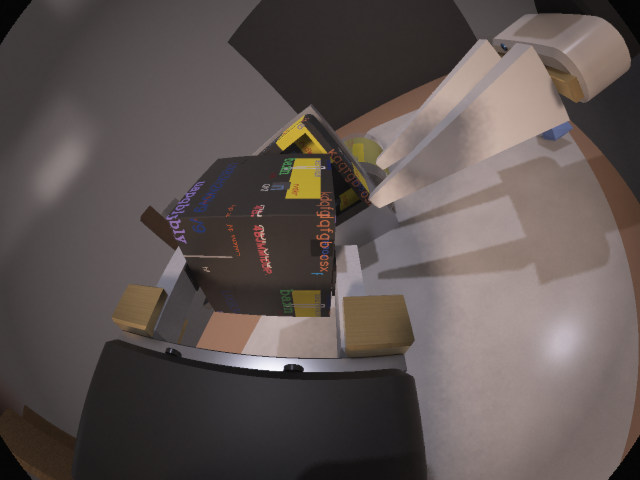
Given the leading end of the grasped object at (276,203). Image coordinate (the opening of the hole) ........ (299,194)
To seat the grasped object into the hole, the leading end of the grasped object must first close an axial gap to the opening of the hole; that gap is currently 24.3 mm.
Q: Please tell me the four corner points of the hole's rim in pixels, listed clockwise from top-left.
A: (239,189), (305,132), (362,201), (296,242)
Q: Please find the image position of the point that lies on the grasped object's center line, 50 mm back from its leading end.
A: (258,273)
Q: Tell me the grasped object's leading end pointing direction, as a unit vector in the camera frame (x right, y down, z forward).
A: [0.00, -0.65, 0.76]
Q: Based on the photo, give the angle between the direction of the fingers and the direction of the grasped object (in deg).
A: 0 deg
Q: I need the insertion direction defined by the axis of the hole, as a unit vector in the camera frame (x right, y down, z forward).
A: [0.02, -0.63, 0.78]
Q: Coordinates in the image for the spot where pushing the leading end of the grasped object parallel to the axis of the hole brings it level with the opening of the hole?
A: (283,183)
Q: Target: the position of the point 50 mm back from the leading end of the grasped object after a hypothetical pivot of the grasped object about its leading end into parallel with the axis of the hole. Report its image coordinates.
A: (254,270)
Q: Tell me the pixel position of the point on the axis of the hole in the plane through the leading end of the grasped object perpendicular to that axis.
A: (295,215)
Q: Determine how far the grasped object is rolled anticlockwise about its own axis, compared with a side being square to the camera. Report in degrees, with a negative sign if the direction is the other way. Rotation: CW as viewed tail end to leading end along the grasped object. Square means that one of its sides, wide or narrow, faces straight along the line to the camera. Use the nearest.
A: 20
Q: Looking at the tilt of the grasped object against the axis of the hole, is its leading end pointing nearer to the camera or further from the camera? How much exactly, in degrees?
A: nearer, 1 deg
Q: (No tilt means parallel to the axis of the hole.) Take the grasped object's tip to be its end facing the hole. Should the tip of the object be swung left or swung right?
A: It should be swung right.
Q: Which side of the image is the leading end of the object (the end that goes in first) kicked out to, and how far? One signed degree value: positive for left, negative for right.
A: 2°
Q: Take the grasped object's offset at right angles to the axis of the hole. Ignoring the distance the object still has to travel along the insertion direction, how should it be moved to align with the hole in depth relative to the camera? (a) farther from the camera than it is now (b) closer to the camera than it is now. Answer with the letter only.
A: a
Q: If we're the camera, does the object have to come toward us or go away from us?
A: away from us
